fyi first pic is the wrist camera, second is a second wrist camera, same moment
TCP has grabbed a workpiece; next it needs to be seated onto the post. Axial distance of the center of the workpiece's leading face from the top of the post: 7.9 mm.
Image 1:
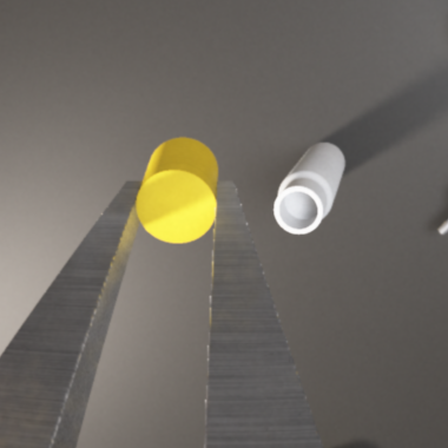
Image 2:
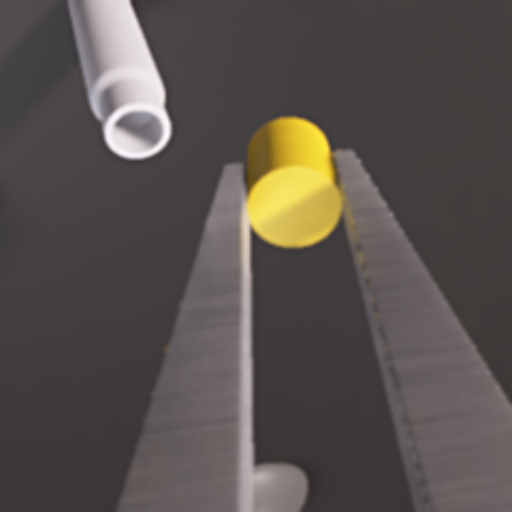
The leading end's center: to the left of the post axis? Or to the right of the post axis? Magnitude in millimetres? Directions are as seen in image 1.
left, 31.6 mm
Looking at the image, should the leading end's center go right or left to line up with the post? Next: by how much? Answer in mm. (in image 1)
right, 31.6 mm
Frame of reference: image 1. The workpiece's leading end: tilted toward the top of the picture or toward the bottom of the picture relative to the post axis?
up
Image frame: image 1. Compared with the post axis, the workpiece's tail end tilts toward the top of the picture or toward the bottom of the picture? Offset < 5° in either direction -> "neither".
down
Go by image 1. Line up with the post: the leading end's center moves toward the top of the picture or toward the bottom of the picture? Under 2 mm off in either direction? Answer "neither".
down
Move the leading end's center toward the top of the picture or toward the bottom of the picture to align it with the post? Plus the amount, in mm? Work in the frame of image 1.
down, 12.1 mm
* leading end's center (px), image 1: (183, 170)
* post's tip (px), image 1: (298, 210)
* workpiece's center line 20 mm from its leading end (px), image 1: (177, 199)
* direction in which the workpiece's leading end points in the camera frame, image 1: [-0.04, -0.34, 0.94]
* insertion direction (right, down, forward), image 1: [0.21, -0.16, 0.97]
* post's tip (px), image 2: (138, 132)
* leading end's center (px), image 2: (288, 155)
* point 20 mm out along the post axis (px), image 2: (154, 183)
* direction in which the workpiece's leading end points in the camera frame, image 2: [-0.13, -0.50, 0.86]
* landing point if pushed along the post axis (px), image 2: (277, 137)
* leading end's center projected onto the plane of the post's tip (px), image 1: (192, 165)
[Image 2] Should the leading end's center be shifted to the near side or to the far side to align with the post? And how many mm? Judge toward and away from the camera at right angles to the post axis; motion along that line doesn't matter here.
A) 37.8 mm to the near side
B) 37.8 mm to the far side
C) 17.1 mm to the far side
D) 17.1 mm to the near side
D
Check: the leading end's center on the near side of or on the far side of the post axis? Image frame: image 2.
far side
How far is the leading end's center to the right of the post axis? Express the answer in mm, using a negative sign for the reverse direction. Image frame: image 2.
29.2
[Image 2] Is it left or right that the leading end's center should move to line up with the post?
left
